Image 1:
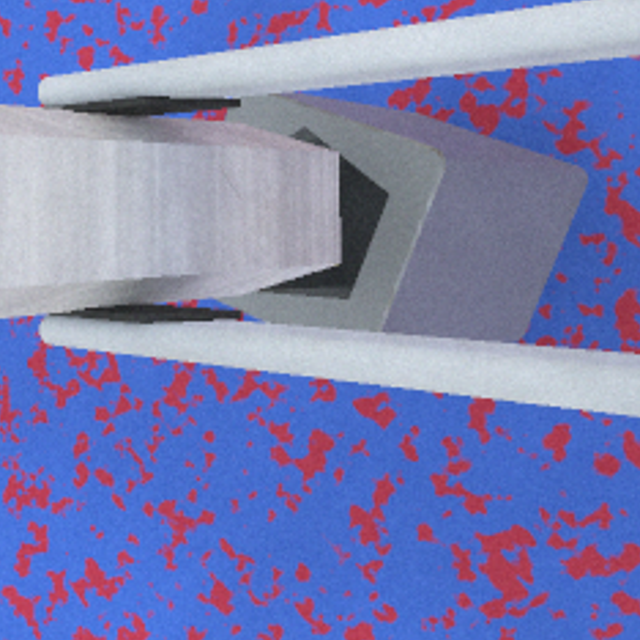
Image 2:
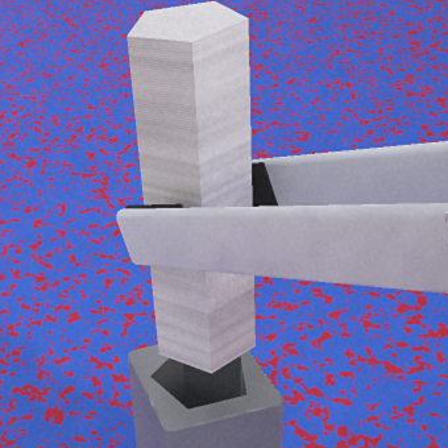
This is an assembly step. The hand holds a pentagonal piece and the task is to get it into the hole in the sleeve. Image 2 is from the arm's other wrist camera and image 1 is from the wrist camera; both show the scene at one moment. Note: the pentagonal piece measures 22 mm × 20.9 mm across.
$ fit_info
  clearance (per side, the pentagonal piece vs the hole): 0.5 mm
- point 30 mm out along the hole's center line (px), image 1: [189, 215]
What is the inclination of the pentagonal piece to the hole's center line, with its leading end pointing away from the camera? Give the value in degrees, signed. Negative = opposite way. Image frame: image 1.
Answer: 0.0
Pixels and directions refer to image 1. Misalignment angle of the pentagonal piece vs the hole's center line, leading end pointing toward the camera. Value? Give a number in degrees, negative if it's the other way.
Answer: 0.0
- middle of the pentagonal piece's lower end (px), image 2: [204, 340]
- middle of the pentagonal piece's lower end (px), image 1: [266, 208]
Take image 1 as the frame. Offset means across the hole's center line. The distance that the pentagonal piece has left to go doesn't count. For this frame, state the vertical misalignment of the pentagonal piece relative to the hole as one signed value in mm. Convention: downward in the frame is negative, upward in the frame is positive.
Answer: +1 mm
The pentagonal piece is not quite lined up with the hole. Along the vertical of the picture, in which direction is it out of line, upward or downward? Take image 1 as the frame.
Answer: Upward
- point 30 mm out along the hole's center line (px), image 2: [196, 273]
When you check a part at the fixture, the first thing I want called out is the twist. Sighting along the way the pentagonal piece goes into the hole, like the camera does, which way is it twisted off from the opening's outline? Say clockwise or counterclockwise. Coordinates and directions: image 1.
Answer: counterclockwise
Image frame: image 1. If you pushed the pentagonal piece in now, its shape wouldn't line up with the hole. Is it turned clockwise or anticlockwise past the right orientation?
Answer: It's turned anticlockwise past it.
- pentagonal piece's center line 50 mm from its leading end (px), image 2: [193, 152]
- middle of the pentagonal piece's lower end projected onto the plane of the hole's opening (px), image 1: [302, 210]
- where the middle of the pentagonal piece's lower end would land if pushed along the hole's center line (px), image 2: [206, 373]
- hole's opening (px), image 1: [299, 219]
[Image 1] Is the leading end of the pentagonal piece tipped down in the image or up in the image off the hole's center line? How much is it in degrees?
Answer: up, 1.4 degrees
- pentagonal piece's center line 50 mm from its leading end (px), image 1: [51, 211]
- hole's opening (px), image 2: [201, 375]
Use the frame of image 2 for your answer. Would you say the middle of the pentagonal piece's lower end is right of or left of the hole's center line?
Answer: right
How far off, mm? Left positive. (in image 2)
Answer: -1 mm
